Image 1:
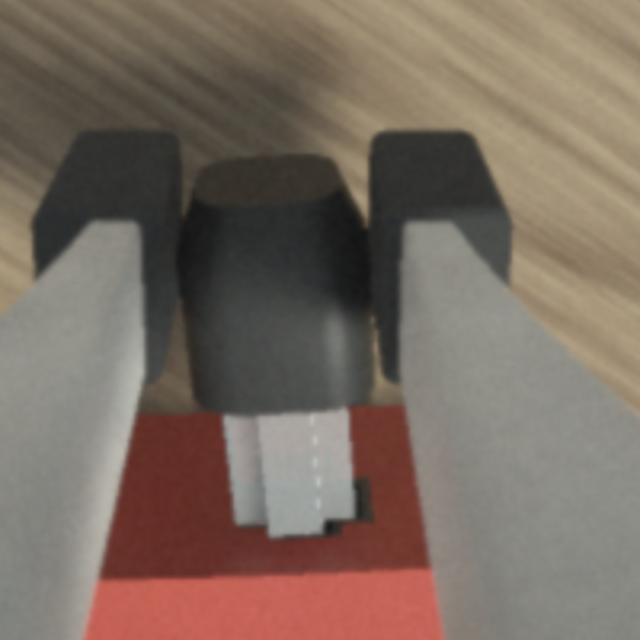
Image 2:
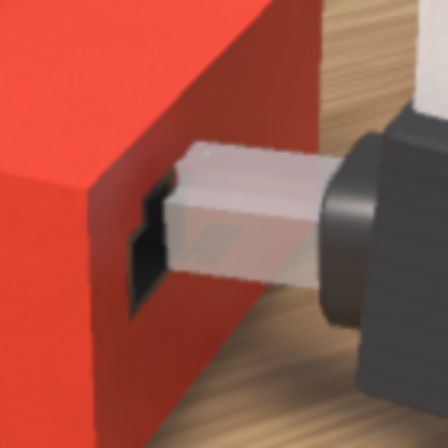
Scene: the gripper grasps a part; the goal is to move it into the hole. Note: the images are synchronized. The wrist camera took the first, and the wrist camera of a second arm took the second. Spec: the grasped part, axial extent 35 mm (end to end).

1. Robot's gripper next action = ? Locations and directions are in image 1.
Tilt the part's rear end 2° right and 4° away from the camera, pivoting on its tip. Move the part 1.0 mm right and 4.0 mm away from the camera. Then push it straight in.
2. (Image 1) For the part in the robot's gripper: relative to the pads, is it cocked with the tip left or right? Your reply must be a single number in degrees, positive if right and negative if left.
4
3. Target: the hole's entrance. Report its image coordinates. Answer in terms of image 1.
(305, 502)
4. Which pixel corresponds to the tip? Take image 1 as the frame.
(295, 502)
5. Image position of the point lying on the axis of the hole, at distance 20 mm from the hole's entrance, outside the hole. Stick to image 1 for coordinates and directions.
(298, 329)
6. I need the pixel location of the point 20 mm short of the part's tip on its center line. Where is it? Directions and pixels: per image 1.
(280, 330)
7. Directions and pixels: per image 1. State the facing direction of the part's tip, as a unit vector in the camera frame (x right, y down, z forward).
[0.07, 0.93, 0.36]
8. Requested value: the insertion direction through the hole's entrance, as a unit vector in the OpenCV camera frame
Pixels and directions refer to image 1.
[0.03, 0.95, 0.30]
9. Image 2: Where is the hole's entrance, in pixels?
(158, 245)
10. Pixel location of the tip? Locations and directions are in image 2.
(188, 207)
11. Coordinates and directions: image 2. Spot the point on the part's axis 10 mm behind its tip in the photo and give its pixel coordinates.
(292, 220)
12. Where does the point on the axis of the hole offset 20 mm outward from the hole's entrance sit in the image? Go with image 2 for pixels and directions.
(364, 288)
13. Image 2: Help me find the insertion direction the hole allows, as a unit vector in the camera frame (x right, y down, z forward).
[-0.93, -0.21, 0.29]
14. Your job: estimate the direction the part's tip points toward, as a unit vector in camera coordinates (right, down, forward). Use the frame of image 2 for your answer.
[-0.95, -0.14, 0.29]
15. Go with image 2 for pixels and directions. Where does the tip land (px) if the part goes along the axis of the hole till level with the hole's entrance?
(162, 202)
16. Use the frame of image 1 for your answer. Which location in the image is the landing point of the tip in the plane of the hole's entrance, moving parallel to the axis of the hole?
(296, 523)
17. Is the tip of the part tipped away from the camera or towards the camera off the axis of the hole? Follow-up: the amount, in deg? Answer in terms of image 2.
0°
